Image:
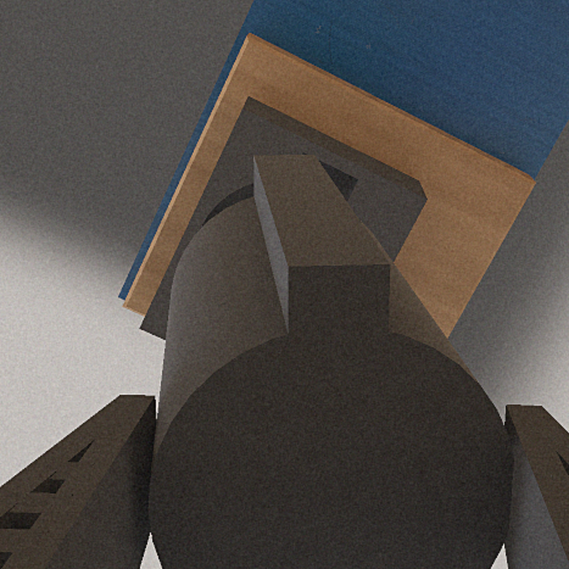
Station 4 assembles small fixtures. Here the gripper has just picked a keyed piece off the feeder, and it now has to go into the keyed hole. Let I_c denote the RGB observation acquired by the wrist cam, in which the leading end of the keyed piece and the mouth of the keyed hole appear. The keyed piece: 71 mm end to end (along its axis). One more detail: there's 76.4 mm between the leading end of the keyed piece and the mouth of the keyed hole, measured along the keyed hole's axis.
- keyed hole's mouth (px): (280, 265)
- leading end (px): (284, 303)
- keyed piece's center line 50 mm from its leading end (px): (315, 420)
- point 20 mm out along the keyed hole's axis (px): (277, 291)
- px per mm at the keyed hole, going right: 4.1
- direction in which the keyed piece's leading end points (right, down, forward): [-0.14, -0.28, 0.95]
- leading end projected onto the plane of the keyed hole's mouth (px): (294, 198)
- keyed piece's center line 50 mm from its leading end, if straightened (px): (272, 437)
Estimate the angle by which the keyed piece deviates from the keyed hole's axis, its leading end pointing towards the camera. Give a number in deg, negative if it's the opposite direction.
-3
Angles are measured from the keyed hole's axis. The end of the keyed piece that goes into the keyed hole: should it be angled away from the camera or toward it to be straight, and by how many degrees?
Toward the camera, 3°
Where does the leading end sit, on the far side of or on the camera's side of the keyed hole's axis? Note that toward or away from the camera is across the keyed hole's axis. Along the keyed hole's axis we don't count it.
camera's side
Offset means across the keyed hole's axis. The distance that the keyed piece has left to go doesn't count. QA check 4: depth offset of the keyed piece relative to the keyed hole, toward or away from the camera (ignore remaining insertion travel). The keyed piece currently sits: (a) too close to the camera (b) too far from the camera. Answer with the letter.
a
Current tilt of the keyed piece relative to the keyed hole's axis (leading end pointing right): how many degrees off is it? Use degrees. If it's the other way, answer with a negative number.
-6
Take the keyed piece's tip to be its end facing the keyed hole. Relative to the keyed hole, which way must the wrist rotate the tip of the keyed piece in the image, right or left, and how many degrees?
Right, 6 degrees
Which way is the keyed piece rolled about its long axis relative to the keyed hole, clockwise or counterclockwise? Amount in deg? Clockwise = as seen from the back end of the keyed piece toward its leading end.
counterclockwise, 26°
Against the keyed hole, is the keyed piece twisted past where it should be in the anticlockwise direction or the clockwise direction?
anticlockwise
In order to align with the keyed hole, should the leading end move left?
yes
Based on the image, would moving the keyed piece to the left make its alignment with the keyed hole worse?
No
